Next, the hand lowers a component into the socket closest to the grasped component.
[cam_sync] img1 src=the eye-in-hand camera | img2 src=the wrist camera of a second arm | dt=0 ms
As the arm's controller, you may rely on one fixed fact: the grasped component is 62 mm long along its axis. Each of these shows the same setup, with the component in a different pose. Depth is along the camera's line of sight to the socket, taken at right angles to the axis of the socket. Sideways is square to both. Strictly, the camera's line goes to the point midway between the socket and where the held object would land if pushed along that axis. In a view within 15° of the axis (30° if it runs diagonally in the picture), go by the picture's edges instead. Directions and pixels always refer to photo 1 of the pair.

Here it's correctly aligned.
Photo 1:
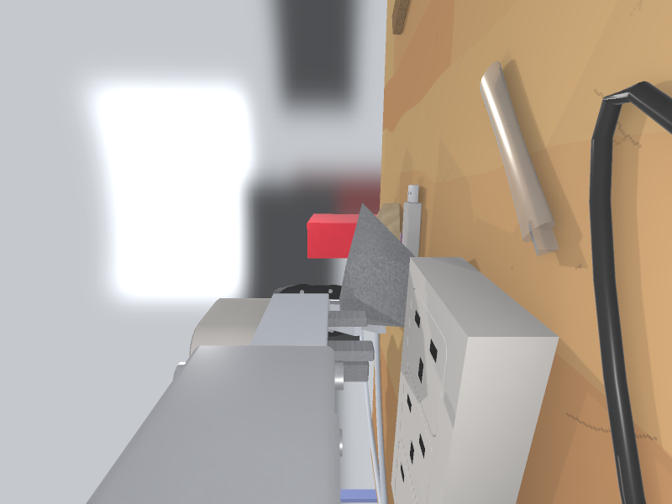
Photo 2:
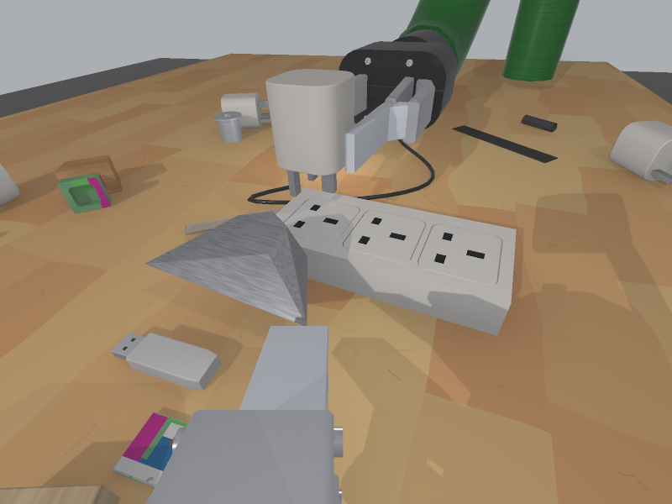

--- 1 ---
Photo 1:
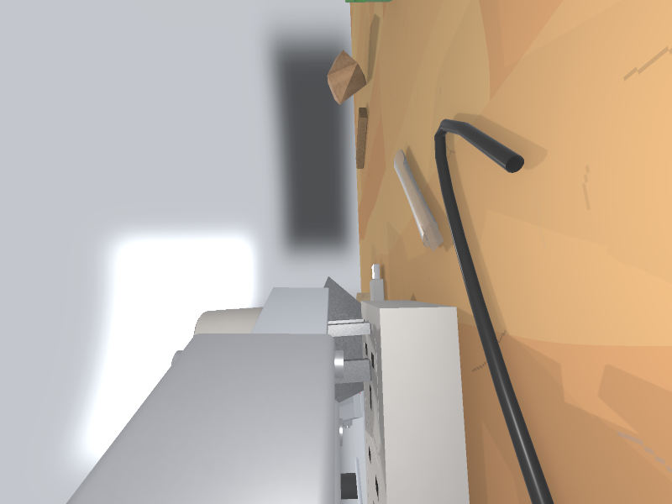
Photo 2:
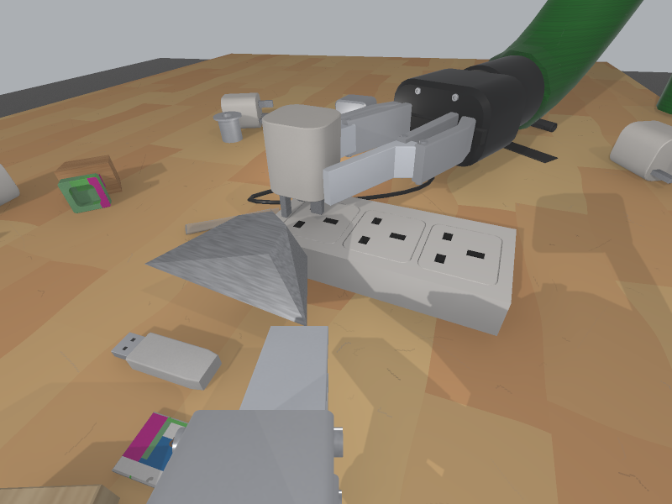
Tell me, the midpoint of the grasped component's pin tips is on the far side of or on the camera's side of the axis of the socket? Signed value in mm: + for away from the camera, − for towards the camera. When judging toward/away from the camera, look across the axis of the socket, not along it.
-7.9
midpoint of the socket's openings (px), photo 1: (370, 378)
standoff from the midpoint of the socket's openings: 0.6 mm

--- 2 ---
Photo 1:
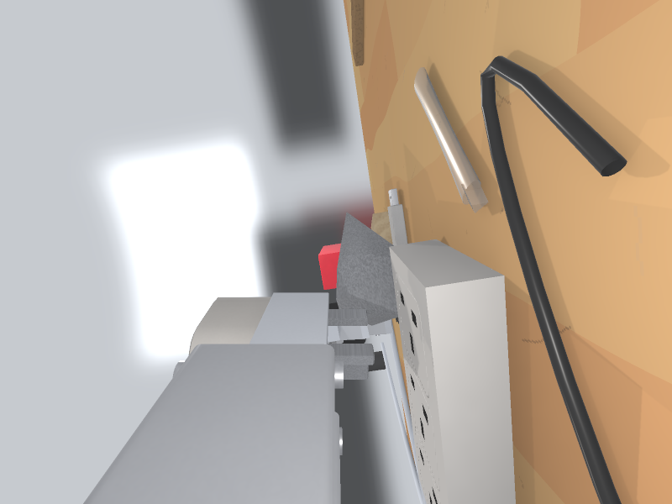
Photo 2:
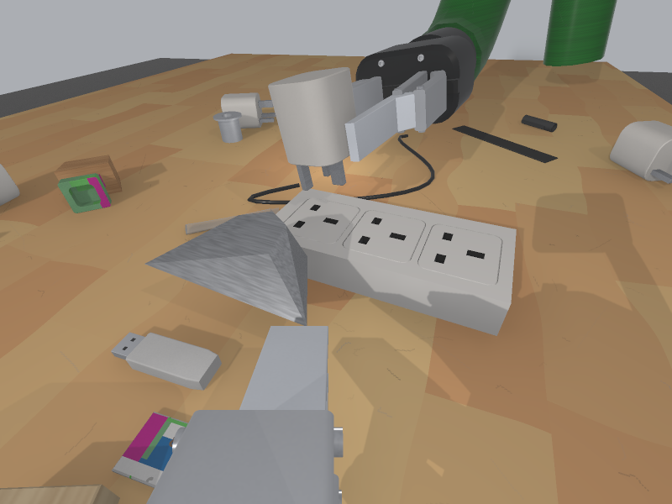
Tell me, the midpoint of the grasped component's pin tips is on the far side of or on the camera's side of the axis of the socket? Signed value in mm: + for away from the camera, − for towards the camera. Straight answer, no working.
-10.5
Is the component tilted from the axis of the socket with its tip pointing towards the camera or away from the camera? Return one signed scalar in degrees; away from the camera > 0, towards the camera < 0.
5
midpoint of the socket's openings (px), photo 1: (410, 327)
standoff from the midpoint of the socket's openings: 19.6 mm

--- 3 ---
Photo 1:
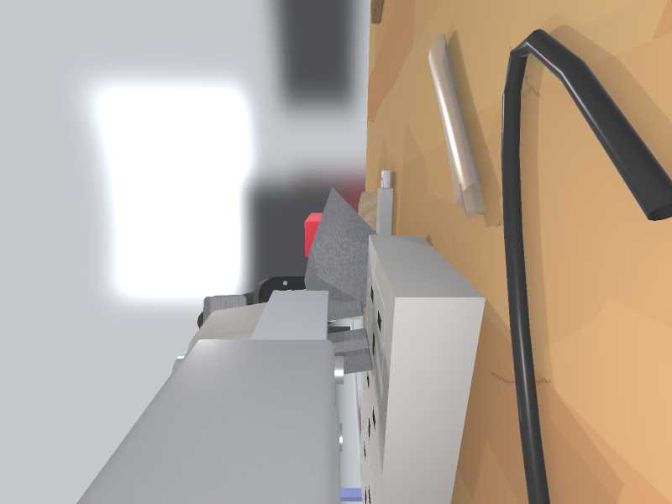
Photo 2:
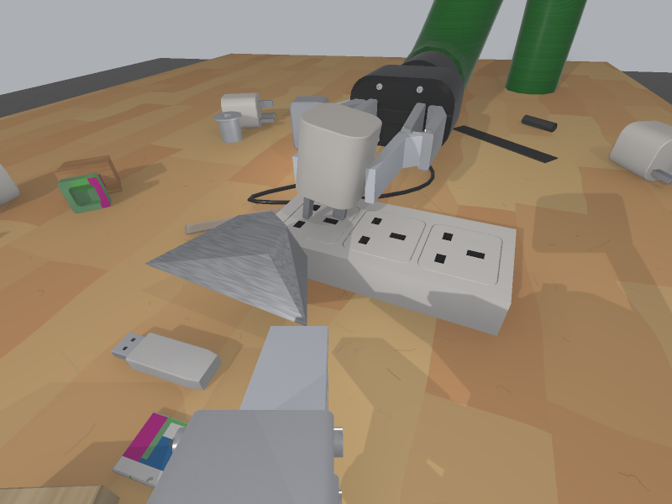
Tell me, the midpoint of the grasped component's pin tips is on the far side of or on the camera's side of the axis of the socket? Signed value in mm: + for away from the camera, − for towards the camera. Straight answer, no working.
-1.2
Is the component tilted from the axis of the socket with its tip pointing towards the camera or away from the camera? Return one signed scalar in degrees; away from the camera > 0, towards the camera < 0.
-6
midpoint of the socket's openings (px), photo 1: (374, 328)
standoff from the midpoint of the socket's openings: 2.6 mm

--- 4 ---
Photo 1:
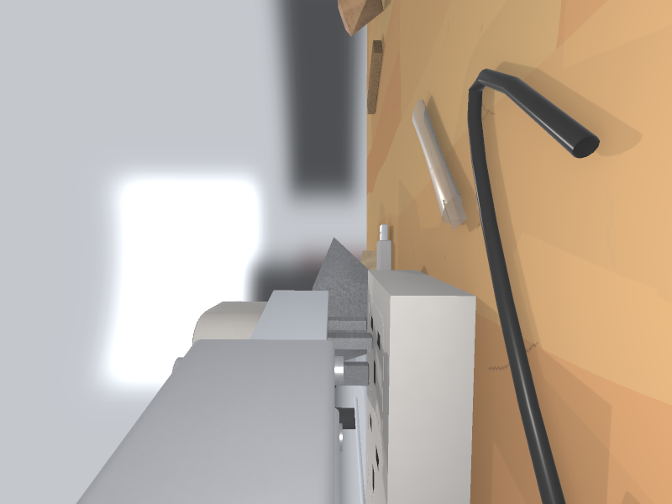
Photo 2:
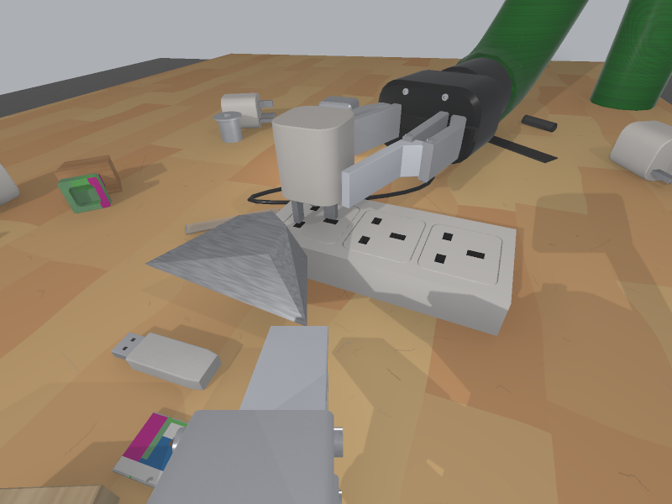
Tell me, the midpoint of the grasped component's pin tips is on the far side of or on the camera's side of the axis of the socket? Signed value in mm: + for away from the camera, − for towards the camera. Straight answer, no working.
-0.3
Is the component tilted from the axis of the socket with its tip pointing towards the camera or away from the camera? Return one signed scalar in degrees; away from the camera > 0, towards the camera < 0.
0
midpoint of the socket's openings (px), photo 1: (374, 354)
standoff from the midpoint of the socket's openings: 2.3 mm
